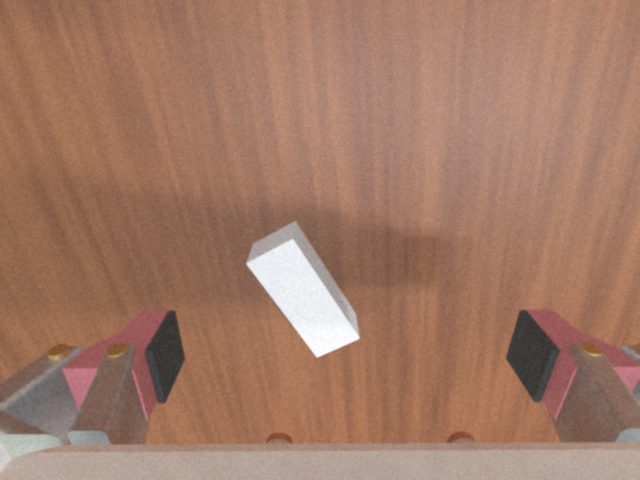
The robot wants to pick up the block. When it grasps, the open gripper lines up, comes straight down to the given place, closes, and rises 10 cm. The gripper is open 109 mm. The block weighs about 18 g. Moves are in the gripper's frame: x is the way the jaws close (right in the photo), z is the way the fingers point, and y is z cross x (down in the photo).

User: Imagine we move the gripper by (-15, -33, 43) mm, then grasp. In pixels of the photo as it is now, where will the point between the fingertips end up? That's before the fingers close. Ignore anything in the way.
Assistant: (305, 197)

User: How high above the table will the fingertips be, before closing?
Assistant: 3 mm

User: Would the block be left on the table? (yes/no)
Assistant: yes
